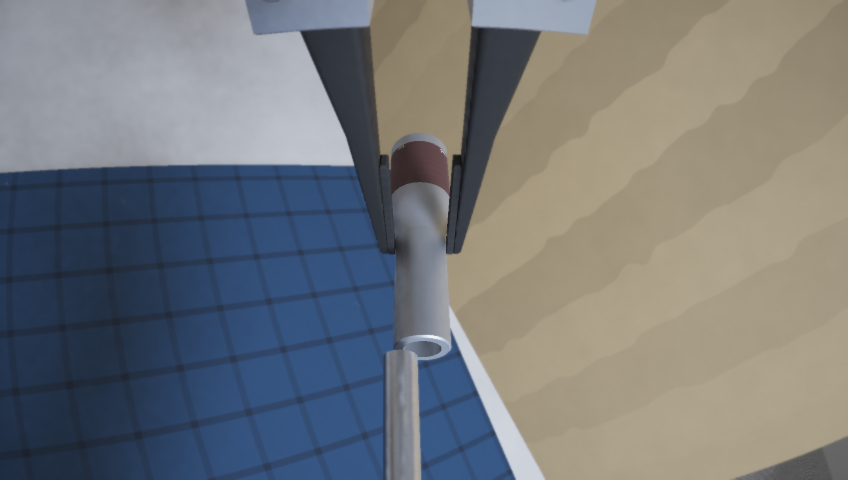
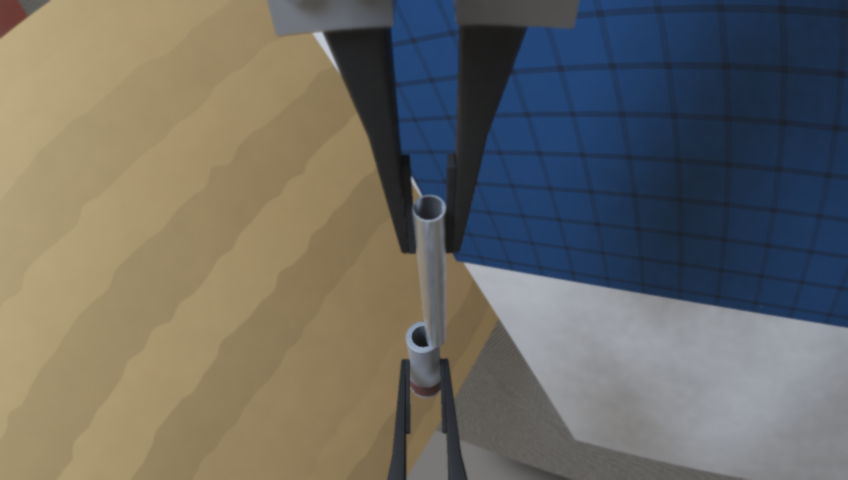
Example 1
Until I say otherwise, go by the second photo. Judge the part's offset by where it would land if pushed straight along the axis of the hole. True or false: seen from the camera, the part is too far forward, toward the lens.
True
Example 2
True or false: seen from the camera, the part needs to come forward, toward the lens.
False
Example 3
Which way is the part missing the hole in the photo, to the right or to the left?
It's missing it to the right.
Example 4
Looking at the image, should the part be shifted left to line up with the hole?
Yes
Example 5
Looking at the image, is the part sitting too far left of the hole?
No
